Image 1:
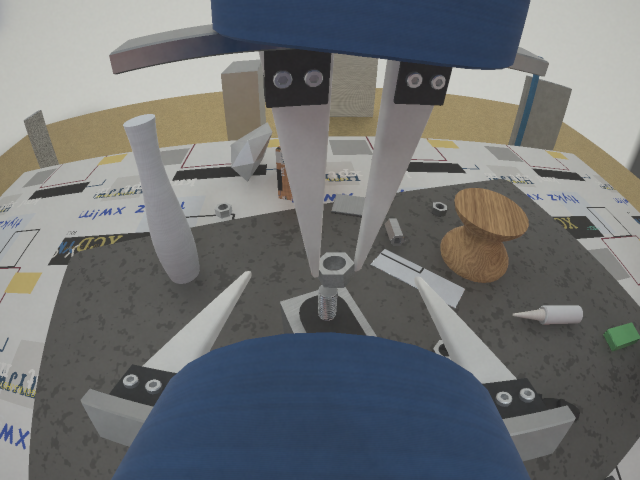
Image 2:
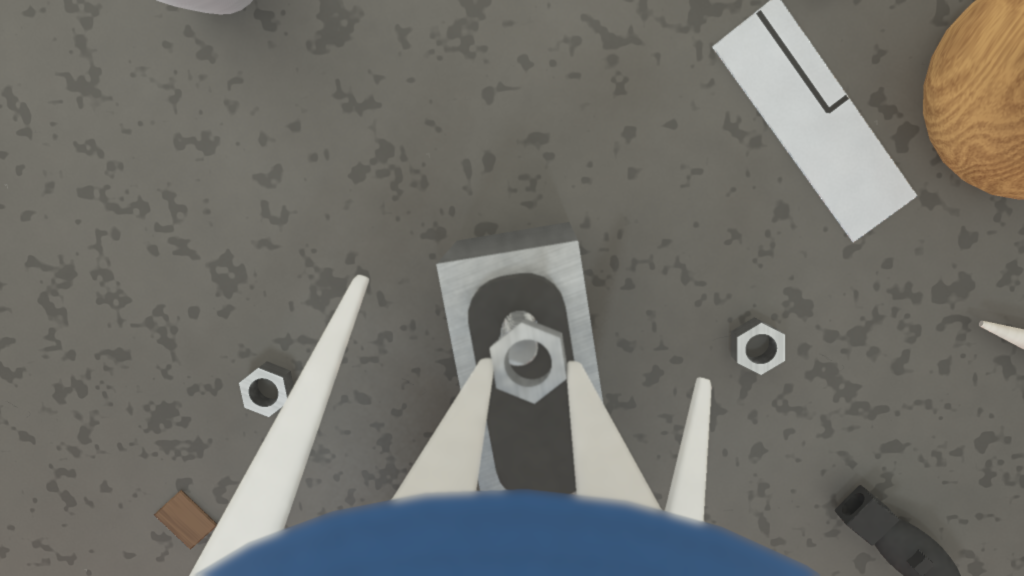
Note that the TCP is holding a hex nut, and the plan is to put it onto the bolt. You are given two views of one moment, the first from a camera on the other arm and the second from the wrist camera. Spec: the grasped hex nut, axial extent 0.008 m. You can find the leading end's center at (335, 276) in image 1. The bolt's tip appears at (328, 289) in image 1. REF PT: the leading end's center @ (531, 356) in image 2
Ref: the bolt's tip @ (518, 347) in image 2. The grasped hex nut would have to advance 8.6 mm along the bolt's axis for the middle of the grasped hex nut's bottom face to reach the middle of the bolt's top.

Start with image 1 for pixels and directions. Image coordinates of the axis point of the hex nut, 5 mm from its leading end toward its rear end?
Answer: (334, 268)

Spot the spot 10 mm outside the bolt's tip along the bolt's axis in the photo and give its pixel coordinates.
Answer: (328, 276)

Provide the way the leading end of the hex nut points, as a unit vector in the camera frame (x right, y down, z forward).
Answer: [0.08, 0.81, 0.58]

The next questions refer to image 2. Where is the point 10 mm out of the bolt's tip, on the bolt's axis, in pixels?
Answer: (516, 359)

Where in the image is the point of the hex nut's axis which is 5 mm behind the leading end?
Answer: (529, 360)

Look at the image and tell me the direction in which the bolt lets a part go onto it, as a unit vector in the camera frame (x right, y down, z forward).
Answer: [0.03, -0.19, 0.98]

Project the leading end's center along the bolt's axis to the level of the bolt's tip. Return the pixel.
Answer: (531, 346)

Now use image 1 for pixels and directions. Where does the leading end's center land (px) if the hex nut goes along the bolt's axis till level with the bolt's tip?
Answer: (334, 288)

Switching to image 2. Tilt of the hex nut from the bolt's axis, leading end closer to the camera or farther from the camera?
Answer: Farther

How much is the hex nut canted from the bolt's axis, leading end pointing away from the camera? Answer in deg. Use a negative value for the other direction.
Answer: 7

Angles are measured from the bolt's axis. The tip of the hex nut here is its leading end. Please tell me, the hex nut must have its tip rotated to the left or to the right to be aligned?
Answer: To the left.

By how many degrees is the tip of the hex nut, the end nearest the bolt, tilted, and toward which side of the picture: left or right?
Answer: 5° to the right

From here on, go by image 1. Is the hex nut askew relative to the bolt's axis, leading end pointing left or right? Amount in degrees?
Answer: Right, 7°

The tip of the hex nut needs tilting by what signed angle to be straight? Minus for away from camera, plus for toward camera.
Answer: -5°

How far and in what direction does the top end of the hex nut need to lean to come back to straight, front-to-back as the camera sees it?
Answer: 5° toward the camera
